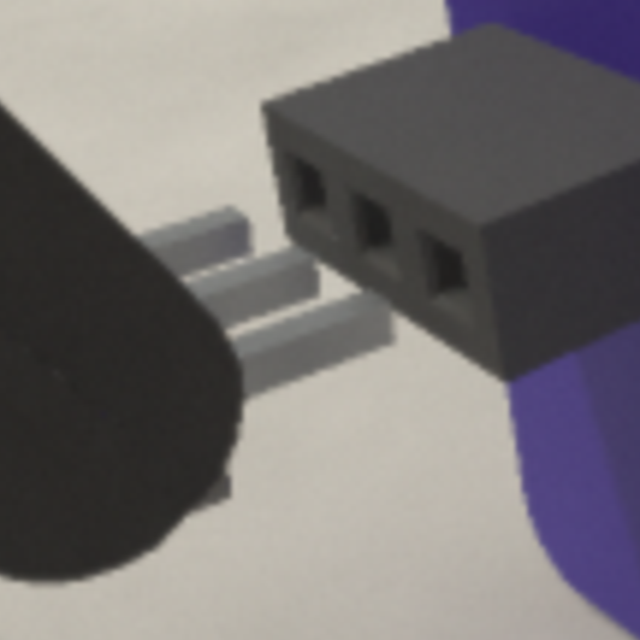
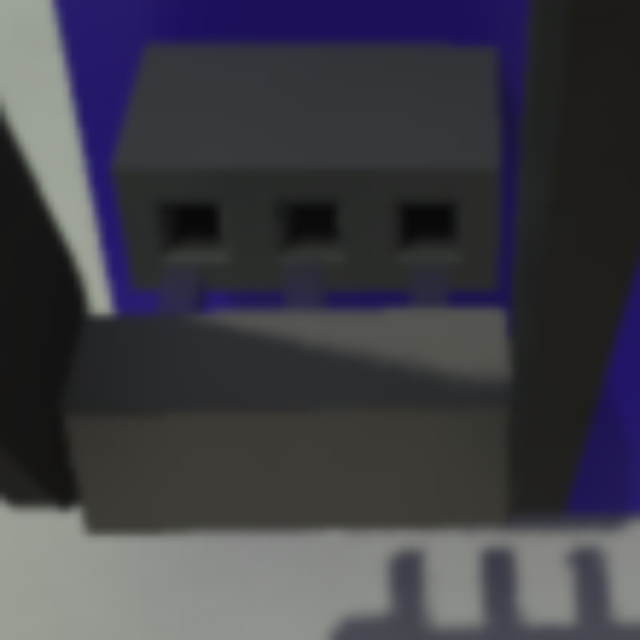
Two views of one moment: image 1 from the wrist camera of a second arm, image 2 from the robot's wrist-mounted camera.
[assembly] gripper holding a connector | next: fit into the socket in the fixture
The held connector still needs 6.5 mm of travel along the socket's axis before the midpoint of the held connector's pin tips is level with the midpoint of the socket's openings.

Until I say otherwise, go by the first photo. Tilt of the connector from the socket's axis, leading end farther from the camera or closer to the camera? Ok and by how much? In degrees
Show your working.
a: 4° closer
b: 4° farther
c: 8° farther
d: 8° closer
If it were straight, the connector would be seen about 70° from end-on
It's seen about 66° from end-on
Its back end leans 70 - 66 = 4° closer to the camera, so its leading end points farther from the camera
So: b

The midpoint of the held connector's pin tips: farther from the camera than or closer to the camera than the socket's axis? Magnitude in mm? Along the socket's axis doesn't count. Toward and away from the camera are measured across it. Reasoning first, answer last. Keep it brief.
The first photo: leading end at [308, 270], socket at [373, 233]
The second photo: leading end at [307, 276], socket at [310, 232]
Let g be the gap along the axis, d the offset away from the first photo's camera, and s the offset downward in the first photo
s ≈ 0.8 mm
In the first photo it looks 6.2 mm out along the axis: 0.93 g + 0.38 d = 6.2
In the second photo it looks 0.2 mm across the axis (right is positive): -0.8 d + 0.61 s = 0.2
Solving: g = 6.5 mm, d = 0.4 mm
So: 0.4 mm farther

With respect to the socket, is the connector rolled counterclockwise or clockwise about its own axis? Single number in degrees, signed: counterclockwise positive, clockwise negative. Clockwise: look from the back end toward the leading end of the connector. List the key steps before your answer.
Across its leading end, its midline runs from [306, 251] to [310, 289]
Matched to the socket, that would run from [306, 251] to [310, 289]
So it's rolled about 0°
So: 0

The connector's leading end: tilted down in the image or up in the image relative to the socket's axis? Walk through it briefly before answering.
Leading end at [308, 270]
10 mm back along its center line: [199, 307]
If it were straight, that would be at [199, 314]
The difference has a component of 6.3 px up in the image
At about 12.1 px/mm, that's 6.3 / 12.1 = 0.5 mm
Its back end leans asin(0.5 / 10) = 3° that way, so its leading end points down in the image
So: Down
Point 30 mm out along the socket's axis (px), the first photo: [37, 369]
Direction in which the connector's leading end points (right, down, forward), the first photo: [0.76, -0.23, 0.61]
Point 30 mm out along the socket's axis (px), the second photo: [289, 419]
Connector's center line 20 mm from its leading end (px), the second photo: [299, 388]
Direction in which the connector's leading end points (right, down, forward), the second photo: [-0.04, -0.68, 0.73]
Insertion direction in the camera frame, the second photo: [0.00, -0.73, 0.68]
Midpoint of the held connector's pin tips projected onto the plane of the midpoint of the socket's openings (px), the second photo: [311, 239]
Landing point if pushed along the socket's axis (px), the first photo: [375, 243]

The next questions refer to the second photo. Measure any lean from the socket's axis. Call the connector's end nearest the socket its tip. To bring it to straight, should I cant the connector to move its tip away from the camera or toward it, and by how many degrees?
Tip toward the camera, 5°

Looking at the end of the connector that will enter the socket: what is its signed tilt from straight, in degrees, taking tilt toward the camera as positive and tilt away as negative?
-5°
